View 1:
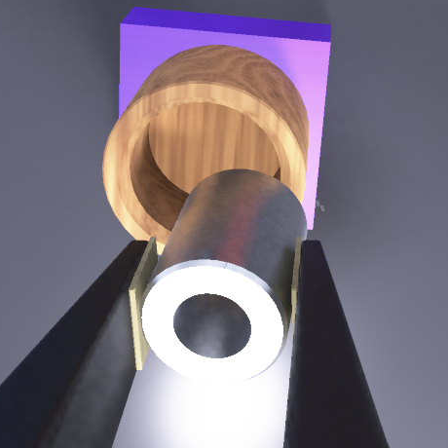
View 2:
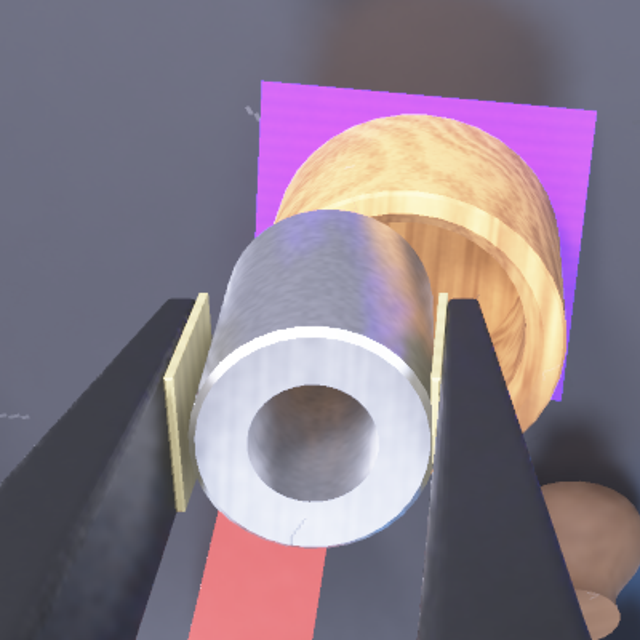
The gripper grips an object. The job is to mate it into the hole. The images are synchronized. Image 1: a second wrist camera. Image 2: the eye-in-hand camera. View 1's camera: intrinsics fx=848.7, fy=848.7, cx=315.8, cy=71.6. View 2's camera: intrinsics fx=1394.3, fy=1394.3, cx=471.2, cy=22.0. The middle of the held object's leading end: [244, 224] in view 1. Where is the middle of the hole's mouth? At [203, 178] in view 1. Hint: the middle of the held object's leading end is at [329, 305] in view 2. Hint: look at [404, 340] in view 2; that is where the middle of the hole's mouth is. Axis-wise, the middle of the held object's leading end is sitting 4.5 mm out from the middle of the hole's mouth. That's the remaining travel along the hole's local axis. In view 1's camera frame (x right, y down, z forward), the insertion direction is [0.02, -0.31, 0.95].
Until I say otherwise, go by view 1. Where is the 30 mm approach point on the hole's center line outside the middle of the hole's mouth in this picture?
[172, 265]
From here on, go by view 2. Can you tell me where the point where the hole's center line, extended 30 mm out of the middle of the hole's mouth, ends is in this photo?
[381, 508]
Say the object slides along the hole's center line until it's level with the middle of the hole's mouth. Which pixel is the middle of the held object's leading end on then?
[334, 285]
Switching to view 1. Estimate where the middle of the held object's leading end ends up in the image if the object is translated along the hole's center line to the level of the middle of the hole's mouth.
[247, 212]
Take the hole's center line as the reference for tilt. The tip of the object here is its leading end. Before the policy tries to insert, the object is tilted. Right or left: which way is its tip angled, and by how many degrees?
Right, 3 degrees
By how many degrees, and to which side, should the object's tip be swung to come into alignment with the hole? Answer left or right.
3 degrees, left
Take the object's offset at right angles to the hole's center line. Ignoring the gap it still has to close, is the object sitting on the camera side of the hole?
No
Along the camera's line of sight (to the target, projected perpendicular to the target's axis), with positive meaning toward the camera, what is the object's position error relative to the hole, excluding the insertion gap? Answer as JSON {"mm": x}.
{"mm": -4.5}
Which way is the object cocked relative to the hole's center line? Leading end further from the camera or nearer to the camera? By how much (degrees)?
5° nearer
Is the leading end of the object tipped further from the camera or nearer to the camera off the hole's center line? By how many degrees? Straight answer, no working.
5° nearer
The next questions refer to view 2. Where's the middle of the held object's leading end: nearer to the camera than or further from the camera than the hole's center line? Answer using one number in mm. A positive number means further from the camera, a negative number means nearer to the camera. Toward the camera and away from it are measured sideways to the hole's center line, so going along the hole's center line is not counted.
-5.4
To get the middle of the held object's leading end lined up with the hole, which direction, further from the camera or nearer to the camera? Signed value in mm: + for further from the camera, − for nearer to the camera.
5.4
